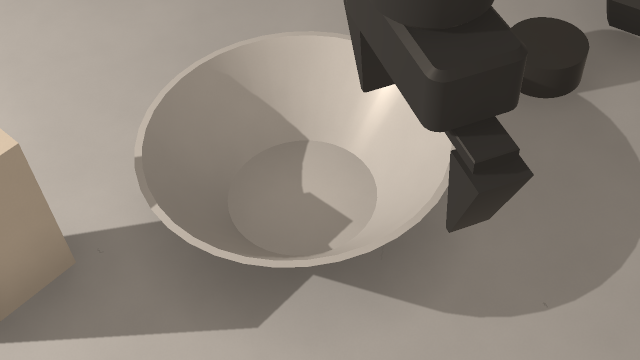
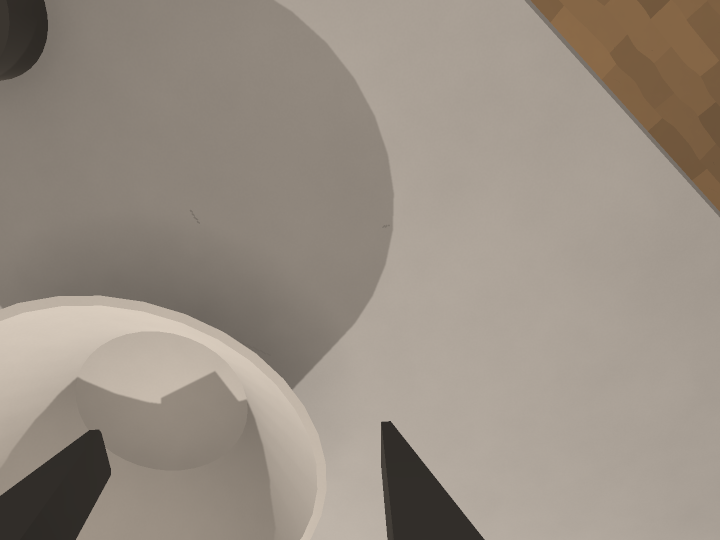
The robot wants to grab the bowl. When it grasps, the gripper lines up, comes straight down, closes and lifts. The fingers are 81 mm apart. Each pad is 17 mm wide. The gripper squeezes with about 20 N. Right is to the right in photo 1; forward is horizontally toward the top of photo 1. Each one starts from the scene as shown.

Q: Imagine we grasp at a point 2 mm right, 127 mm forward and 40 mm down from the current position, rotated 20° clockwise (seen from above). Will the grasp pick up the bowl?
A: No.

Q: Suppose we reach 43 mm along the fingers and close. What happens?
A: It swings in the fingers, since they grip too far from its center of mass.

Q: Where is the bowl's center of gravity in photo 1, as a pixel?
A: [300, 173]

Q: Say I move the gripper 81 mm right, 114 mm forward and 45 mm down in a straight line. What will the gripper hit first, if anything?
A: Nothing

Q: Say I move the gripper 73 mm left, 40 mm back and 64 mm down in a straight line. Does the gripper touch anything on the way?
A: Yes
